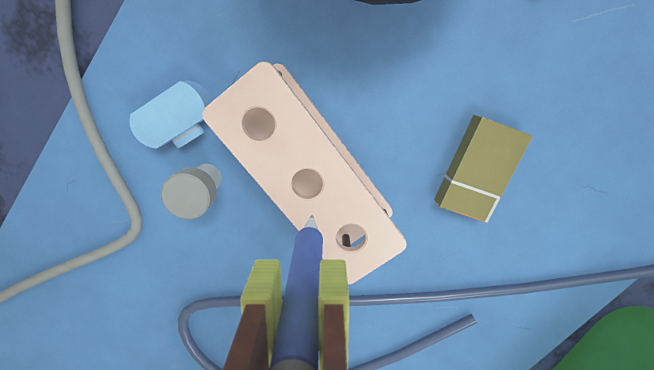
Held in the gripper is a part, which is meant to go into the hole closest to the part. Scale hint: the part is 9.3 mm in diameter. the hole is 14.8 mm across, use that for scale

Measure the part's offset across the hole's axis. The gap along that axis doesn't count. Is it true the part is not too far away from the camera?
No
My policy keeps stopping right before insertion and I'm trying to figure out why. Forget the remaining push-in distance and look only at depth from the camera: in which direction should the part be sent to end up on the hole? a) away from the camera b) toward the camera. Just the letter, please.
b
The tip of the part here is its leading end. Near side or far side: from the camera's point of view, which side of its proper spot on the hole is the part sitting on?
Far side
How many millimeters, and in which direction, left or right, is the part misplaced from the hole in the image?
4.2 mm, right
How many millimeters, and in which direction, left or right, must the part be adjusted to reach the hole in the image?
4.2 mm, left
